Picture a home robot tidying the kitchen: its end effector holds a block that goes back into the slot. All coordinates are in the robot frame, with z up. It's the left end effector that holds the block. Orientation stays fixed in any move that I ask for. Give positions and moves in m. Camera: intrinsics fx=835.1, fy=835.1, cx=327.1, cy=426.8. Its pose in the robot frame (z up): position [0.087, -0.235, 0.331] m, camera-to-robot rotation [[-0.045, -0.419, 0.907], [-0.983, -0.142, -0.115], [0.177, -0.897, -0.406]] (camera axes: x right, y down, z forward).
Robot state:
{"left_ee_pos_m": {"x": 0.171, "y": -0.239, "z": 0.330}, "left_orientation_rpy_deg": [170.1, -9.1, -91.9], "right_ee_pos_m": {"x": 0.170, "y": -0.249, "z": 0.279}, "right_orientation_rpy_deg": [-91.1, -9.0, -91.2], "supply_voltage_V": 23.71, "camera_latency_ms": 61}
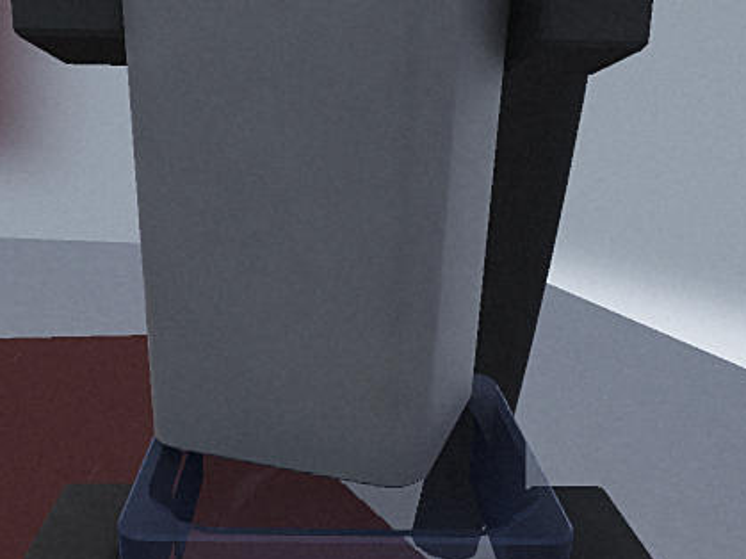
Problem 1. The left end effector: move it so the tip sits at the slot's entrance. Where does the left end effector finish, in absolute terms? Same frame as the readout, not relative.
{"x": 0.165, "y": -0.241, "z": 0.330}

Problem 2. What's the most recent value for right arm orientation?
[-91.1, -9.0, -91.2]
